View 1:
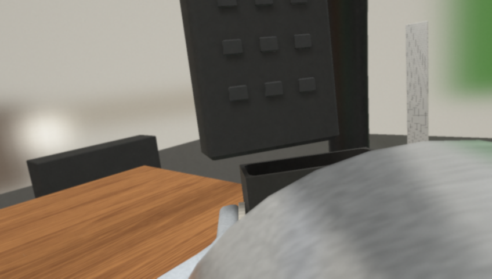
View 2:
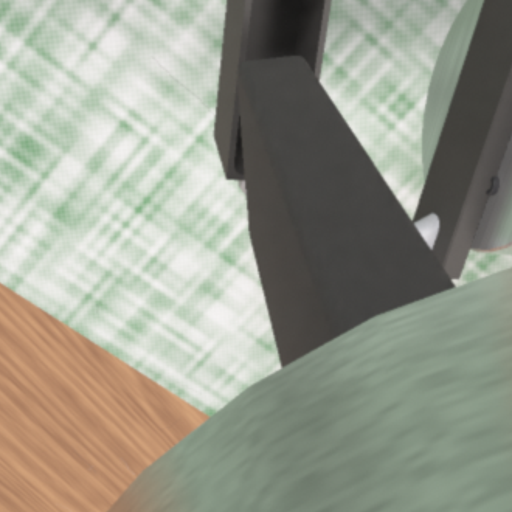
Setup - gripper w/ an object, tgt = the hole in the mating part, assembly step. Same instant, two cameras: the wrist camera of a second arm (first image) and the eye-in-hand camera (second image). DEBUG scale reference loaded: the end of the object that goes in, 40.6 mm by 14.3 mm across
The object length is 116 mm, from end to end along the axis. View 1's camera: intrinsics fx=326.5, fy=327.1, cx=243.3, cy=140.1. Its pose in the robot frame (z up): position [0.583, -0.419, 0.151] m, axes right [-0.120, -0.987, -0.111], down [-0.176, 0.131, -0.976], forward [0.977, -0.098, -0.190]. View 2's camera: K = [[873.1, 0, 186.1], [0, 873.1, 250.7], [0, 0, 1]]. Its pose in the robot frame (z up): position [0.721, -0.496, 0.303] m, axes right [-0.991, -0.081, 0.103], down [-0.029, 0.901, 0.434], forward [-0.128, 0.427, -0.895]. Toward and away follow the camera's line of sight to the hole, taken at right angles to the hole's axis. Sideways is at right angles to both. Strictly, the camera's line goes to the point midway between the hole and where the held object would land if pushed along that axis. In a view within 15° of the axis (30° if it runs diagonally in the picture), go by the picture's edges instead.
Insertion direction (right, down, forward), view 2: [-0.06, -0.43, 0.90]
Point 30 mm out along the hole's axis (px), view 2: x=303, y=128
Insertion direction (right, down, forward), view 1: [0.12, 0.98, 0.15]
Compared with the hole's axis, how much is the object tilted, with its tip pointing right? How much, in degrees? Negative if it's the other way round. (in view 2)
1
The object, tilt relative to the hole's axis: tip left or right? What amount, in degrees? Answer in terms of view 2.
Right, 1 degree
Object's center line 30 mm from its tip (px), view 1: x=258, y=45
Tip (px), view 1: x=270, y=147
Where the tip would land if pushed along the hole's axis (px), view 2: x=271, y=141
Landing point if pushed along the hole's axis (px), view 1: x=272, y=166
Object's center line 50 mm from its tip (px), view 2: x=315, y=254
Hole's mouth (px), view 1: x=312, y=161
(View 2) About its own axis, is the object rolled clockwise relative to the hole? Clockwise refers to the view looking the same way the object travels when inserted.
No
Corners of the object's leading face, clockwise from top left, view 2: x=242, y=65, x=299, y=59, x=306, y=228, x=254, y=234
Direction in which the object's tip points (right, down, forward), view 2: [-0.04, -0.44, 0.90]
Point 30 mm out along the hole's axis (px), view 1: x=303, y=62
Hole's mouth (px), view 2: x=277, y=85
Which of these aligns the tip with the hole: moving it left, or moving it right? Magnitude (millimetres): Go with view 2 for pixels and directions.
Right, 6.8 mm
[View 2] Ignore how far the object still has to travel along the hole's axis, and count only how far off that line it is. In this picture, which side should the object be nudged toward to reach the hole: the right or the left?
It should be nudged toward the right.
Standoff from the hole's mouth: 6.1 mm
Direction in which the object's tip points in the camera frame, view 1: [0.13, 0.98, 0.13]
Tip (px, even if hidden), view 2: x=275, y=151
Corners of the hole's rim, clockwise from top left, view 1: x=243, y=165, x=364, y=148, x=388, y=156, x=249, y=176
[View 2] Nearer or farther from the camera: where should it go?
nearer
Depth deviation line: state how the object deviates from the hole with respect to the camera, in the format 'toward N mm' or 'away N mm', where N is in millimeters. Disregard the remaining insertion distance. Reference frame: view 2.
away 10.6 mm
